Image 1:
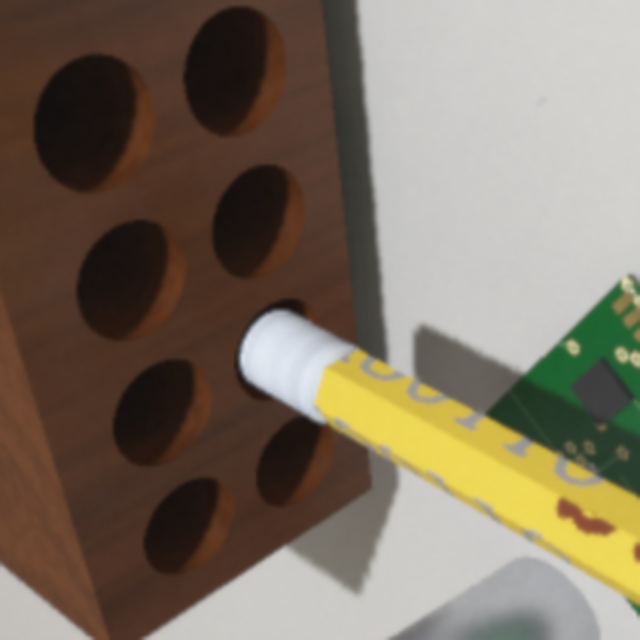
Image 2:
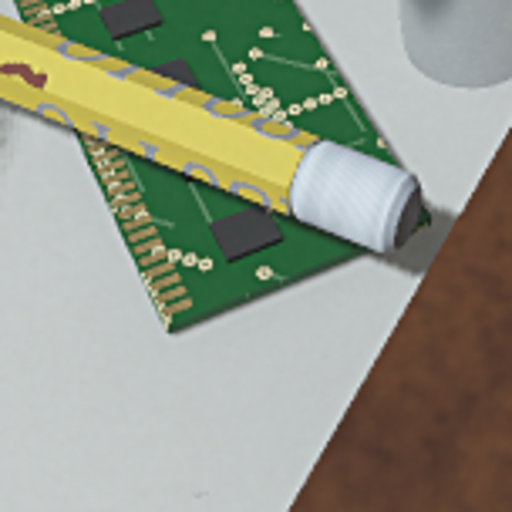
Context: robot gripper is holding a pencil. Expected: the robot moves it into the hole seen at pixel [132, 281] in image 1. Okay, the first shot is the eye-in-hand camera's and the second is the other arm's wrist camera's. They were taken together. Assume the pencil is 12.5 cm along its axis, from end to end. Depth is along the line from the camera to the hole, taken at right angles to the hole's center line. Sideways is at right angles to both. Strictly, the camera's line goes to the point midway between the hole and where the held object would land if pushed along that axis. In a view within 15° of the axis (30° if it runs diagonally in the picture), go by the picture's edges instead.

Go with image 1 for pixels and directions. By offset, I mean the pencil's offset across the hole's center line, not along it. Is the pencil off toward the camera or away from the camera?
away from the camera
